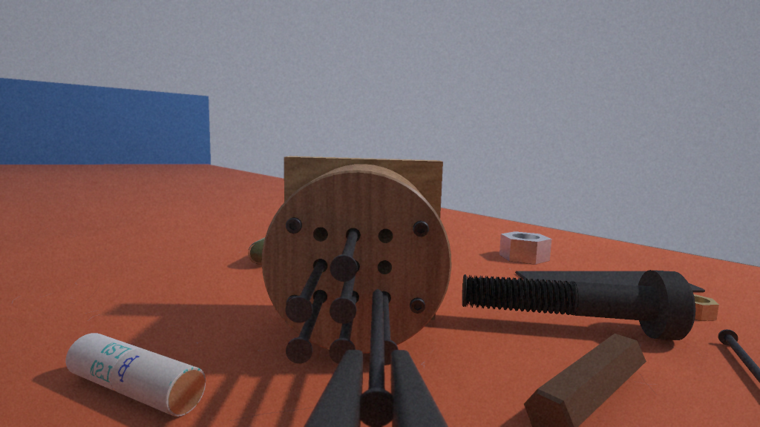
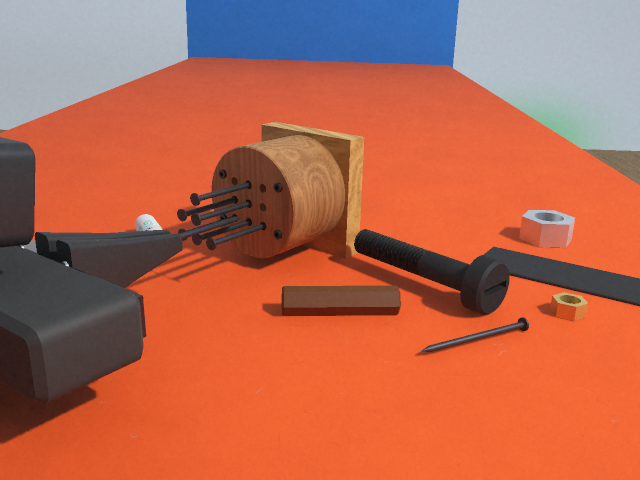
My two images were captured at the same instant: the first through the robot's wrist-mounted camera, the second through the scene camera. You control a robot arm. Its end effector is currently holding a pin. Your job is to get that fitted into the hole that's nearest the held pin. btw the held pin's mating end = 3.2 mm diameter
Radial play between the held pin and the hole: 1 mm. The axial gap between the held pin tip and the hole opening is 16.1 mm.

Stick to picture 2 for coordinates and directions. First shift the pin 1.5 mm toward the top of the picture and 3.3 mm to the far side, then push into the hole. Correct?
No. That move goes the wrong way. Shift the pin 1.5 mm toward the top of the picture and 3.3 mm to the near side. Then guide it straight in.

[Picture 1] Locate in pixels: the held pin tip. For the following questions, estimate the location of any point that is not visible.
(377, 289)

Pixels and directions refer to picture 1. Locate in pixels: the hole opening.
(384, 267)

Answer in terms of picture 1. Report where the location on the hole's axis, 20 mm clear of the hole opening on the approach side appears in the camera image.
(385, 285)

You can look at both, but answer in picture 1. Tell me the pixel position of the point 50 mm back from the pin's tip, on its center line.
(376, 369)

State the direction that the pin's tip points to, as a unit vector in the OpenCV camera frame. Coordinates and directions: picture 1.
[-0.02, -0.16, 0.99]

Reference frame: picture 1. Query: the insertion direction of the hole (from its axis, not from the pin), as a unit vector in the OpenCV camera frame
[-0.02, -0.16, 0.99]

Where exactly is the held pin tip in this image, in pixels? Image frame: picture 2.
(240, 217)

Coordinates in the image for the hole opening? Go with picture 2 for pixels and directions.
(262, 207)

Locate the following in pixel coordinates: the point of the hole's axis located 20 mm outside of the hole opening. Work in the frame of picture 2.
(238, 215)

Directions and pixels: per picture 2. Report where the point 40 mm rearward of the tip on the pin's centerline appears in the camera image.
(186, 234)

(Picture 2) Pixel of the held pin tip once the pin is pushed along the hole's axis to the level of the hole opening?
(259, 211)

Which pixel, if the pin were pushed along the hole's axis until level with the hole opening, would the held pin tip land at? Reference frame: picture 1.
(377, 274)
